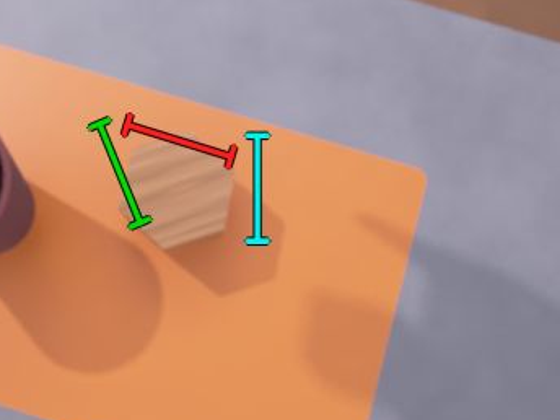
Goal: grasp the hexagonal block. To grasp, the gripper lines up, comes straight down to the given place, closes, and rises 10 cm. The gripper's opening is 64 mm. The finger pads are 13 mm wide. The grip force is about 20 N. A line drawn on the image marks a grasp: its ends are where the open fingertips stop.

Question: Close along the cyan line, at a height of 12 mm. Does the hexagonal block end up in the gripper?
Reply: No.
